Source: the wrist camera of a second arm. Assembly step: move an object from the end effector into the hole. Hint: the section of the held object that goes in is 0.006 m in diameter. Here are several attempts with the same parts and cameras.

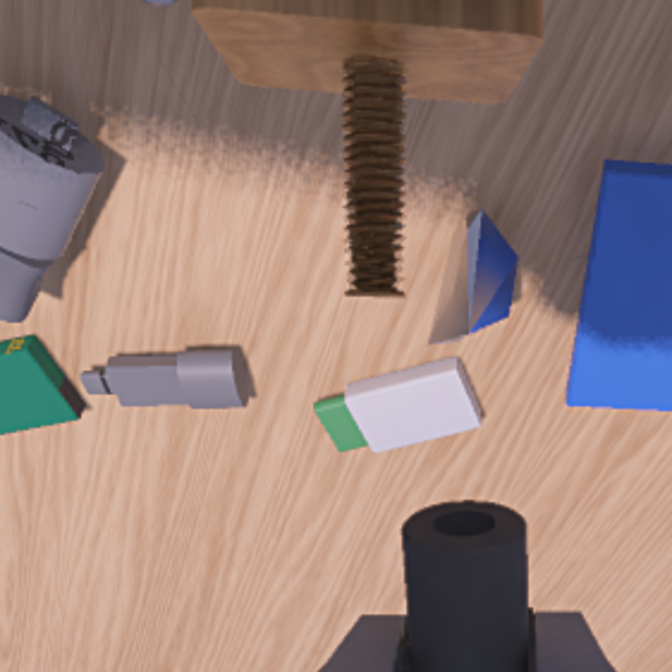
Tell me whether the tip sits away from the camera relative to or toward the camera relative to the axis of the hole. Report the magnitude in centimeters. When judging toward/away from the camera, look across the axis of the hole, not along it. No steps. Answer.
0.1 cm toward

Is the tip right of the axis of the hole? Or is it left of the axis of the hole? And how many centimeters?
0.8 cm left

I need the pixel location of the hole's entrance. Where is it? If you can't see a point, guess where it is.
[464, 523]

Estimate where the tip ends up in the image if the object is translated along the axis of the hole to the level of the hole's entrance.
[393, 531]

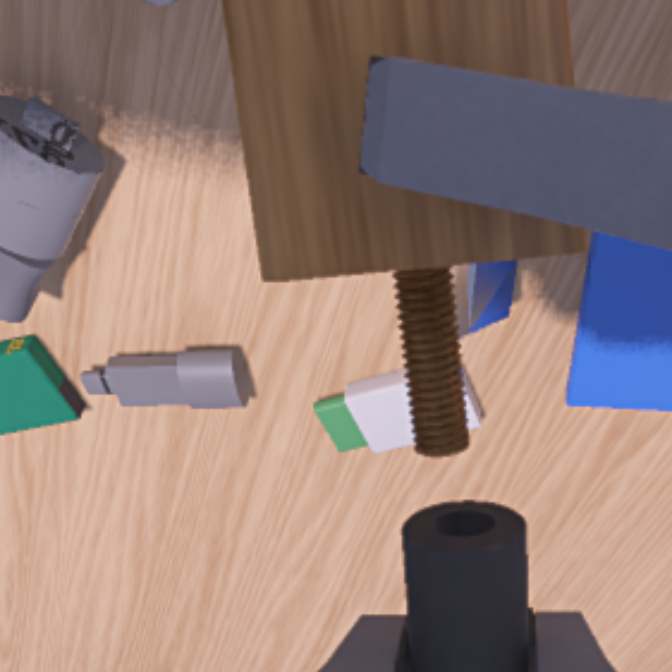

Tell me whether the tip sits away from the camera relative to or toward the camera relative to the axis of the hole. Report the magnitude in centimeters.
0.1 cm toward

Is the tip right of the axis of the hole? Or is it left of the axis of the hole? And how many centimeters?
0.2 cm left

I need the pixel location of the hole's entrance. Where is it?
[464, 523]

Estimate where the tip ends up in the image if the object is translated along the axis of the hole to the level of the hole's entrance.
[446, 529]

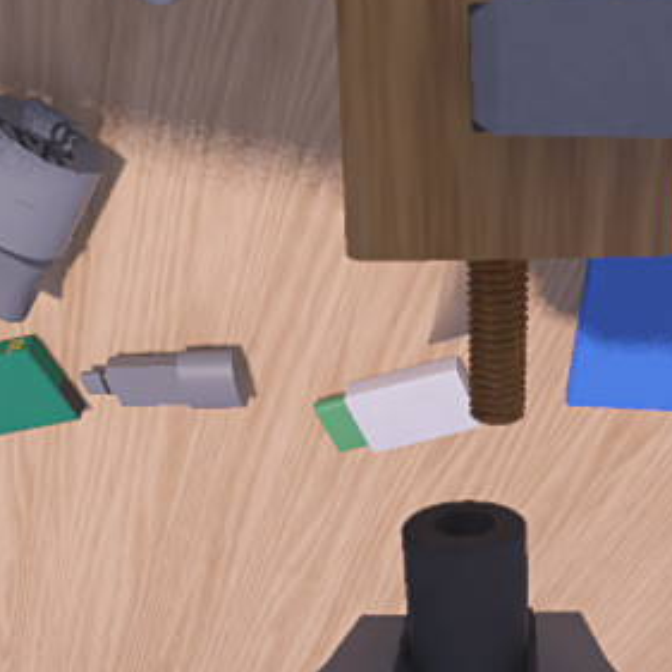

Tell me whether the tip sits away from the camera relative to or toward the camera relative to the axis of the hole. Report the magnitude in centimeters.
0.0 cm

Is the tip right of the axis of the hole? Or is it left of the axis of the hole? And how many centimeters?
0.4 cm right

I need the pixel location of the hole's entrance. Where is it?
[464, 523]

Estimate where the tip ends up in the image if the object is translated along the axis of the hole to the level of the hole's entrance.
[499, 521]

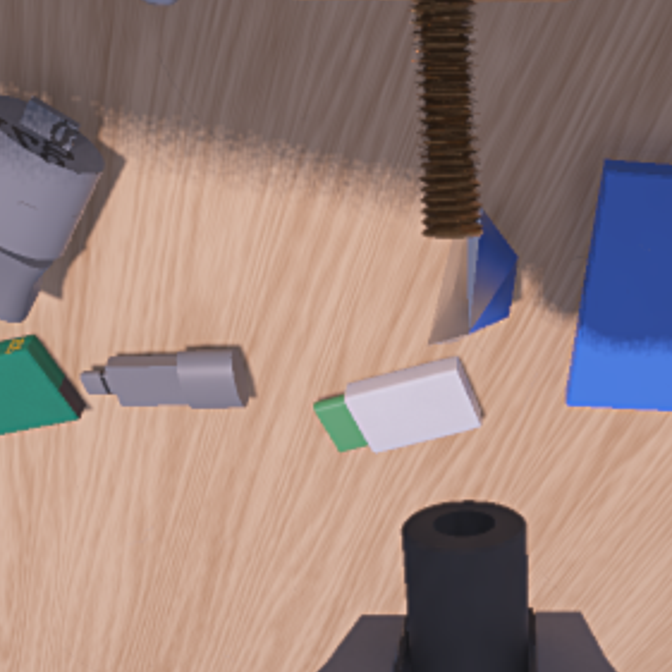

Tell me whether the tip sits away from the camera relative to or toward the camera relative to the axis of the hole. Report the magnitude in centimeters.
0.0 cm

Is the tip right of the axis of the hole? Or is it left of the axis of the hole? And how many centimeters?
0.0 cm

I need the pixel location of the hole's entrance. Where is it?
[464, 523]

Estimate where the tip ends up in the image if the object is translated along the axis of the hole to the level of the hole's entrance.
[464, 523]

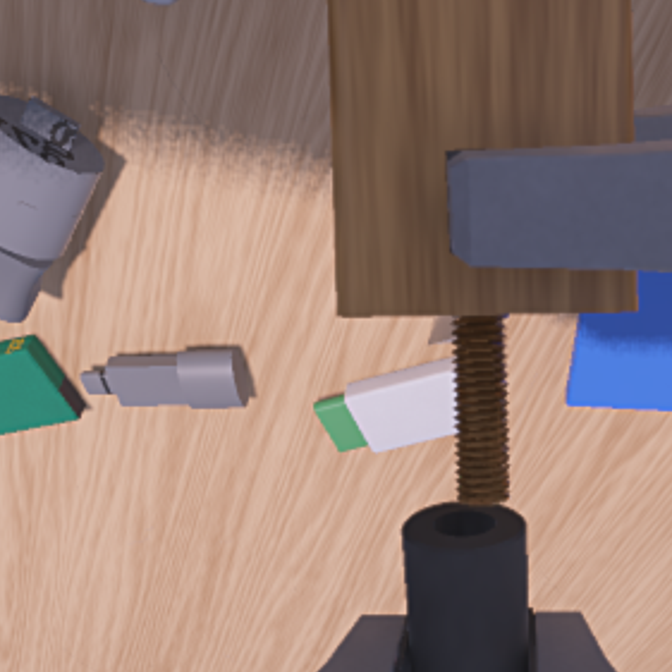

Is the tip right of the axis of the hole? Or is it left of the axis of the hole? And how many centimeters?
0.2 cm right

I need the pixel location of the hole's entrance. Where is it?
[464, 523]

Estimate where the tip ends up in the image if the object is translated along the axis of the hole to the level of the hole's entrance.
[484, 523]

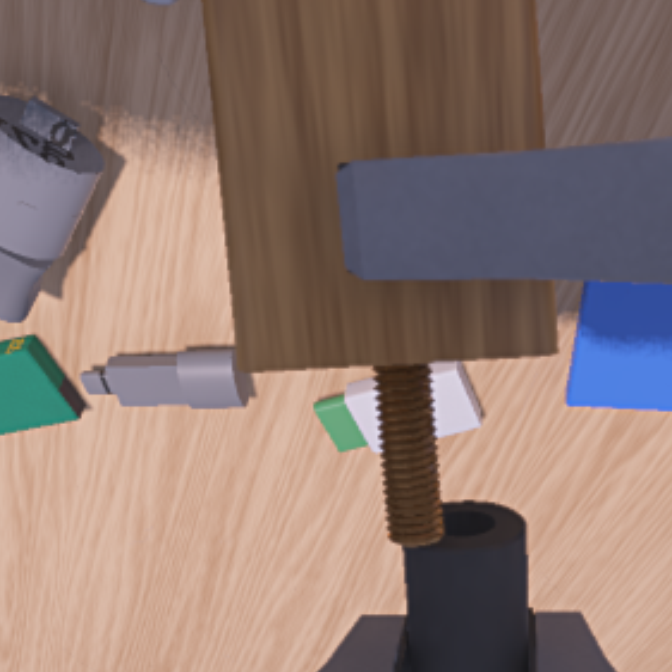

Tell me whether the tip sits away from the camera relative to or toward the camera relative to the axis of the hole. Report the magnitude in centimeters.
0.4 cm toward

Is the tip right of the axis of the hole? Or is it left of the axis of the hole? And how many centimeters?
0.5 cm left

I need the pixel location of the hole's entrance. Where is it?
[464, 523]

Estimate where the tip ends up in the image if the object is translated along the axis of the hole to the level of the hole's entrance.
[416, 543]

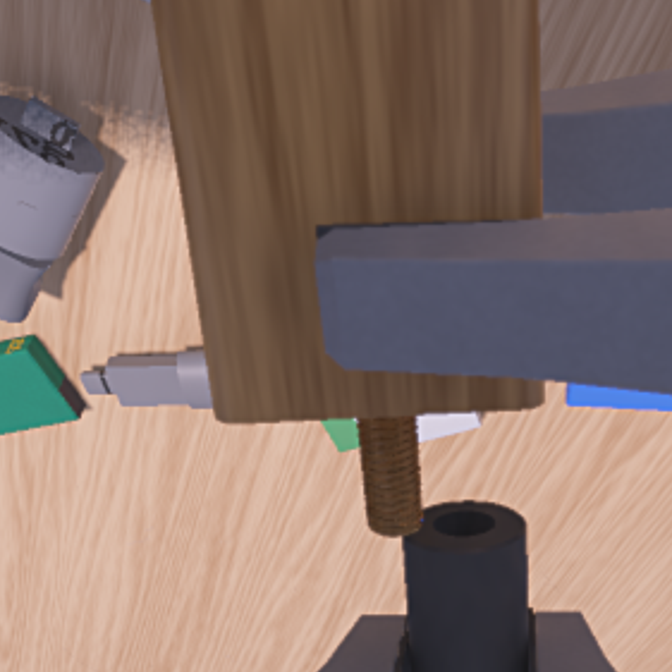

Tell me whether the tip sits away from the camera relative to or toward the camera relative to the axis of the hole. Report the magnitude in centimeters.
0.2 cm toward

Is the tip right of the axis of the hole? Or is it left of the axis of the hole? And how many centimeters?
0.7 cm left

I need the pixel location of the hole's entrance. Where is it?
[464, 523]

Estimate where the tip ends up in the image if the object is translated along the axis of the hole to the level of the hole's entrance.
[396, 536]

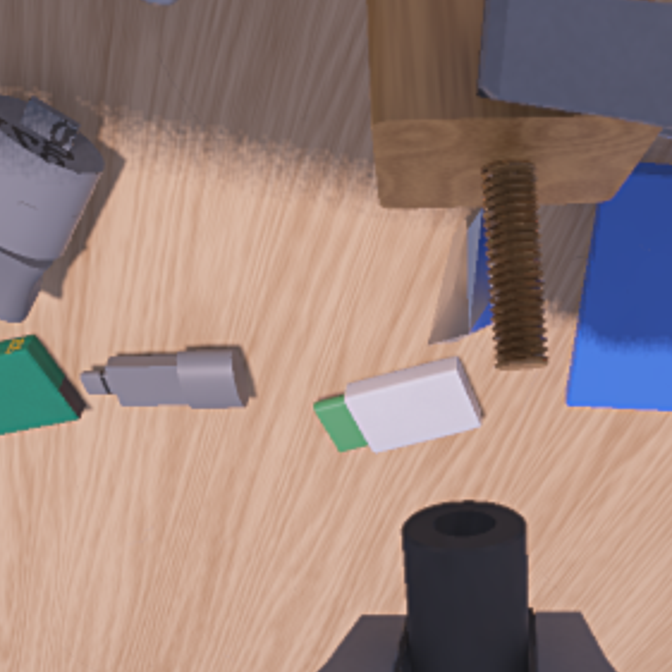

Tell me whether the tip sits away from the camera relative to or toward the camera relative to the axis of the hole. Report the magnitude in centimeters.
0.3 cm away

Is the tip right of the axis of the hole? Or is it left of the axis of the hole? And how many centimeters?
0.7 cm right

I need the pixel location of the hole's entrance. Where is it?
[464, 523]

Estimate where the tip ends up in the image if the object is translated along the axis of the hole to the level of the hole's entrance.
[523, 510]
